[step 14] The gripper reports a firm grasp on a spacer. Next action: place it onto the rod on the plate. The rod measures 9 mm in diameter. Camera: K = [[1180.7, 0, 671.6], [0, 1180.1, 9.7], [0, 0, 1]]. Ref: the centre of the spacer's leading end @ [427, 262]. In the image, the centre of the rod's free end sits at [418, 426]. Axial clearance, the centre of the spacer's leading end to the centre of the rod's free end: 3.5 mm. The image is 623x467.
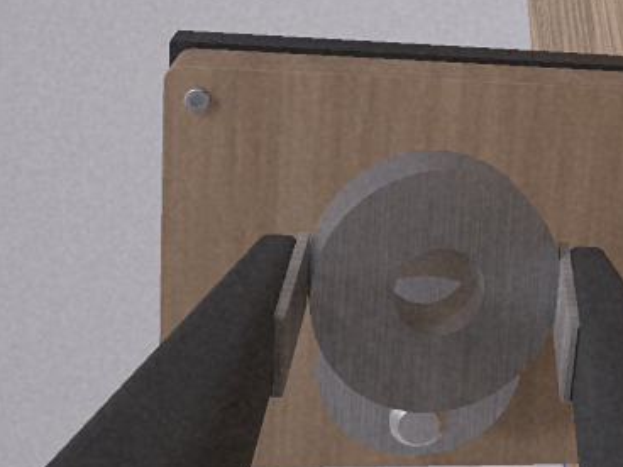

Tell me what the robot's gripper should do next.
Tilt the spacer's back end 8° left and 9° to the far side, pivoting on its leading end. Shift the spacer 29.4 mm to the far side. Then slide it straight on.
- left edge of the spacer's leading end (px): [306, 269]
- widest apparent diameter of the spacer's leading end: 240 px
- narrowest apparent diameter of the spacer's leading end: 218 px
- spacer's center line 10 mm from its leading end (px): [436, 284]
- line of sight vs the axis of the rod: 34°
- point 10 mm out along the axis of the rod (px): [417, 466]
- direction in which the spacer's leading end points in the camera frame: [-0.32, -0.10, 0.94]
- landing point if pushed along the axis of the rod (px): [427, 252]
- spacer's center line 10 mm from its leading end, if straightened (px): [426, 295]
